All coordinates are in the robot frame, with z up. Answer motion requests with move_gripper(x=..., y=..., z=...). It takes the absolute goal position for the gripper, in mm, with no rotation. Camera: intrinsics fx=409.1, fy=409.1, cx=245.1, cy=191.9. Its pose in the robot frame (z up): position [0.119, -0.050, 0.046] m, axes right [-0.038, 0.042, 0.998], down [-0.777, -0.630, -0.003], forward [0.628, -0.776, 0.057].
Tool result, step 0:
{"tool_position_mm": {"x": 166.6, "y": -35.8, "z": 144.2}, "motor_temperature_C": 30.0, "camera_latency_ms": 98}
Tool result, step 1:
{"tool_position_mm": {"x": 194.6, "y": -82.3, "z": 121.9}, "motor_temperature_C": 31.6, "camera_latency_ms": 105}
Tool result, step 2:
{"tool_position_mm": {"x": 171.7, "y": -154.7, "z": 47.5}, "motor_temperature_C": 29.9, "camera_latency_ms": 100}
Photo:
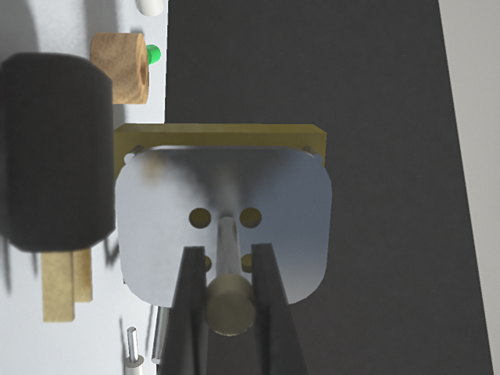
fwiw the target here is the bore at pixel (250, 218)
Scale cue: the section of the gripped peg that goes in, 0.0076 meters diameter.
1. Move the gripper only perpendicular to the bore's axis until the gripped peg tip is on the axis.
move_gripper(x=172.9, y=-152.9, z=56.5)
